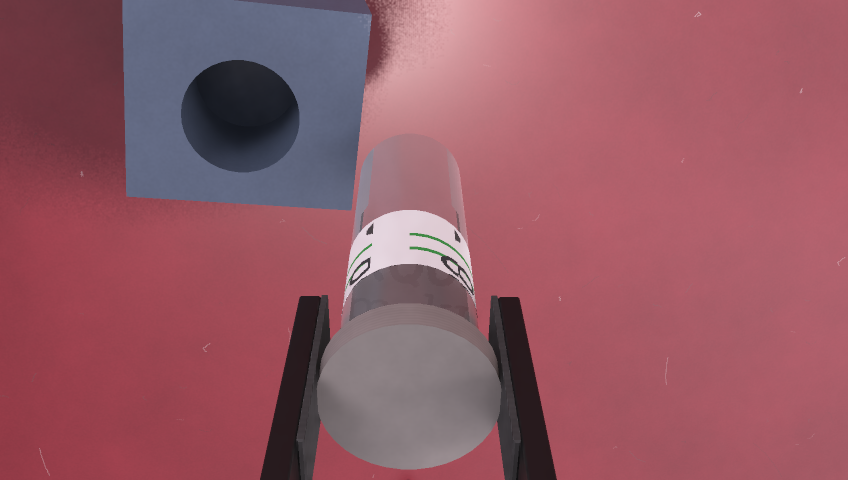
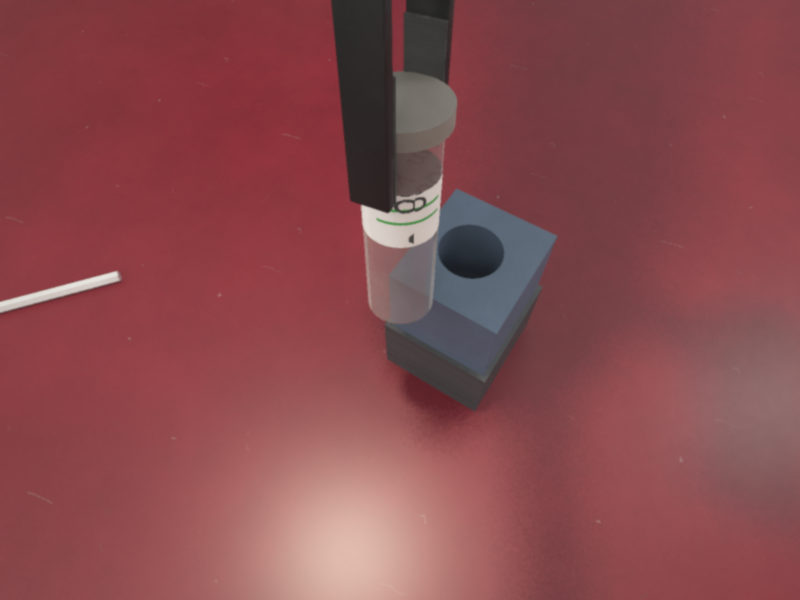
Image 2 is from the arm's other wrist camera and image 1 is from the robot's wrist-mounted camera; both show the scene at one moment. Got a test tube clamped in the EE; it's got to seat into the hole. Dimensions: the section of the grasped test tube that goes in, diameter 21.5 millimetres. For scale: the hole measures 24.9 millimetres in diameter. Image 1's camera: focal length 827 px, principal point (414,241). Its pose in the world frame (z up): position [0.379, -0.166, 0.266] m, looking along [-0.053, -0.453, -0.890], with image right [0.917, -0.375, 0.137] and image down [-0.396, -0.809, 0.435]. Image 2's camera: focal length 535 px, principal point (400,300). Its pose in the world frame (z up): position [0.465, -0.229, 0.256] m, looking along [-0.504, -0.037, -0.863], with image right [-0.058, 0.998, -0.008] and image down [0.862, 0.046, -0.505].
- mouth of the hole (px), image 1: (241,117)
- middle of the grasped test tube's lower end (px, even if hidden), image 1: (410,178)
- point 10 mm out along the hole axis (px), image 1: (238,132)
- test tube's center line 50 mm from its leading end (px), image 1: (409,307)
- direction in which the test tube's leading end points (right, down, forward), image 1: [0.00, -0.49, 0.87]
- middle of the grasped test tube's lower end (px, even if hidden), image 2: (400,300)
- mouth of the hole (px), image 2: (470,250)
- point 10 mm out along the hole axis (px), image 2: (473,234)
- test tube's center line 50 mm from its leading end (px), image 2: (400,181)
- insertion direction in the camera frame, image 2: [0.01, 0.51, 0.86]
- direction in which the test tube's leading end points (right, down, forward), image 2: [0.00, 0.63, 0.78]
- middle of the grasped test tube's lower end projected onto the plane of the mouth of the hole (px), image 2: (400,313)
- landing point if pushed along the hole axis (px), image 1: (404,163)
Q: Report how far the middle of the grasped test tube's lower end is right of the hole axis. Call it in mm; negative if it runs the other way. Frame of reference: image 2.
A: -23.1
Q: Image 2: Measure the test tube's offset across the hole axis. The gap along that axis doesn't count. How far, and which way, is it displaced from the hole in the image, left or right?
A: 23.1 mm left
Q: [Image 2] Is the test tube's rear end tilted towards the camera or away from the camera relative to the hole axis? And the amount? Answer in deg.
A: away, 8°
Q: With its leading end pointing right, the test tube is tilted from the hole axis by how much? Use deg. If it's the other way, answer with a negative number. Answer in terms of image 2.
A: 1
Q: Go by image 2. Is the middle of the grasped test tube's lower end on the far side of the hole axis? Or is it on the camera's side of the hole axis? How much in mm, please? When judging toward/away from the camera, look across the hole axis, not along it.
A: camera's side, 29.4 mm
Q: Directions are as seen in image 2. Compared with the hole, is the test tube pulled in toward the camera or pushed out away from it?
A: Pulled in
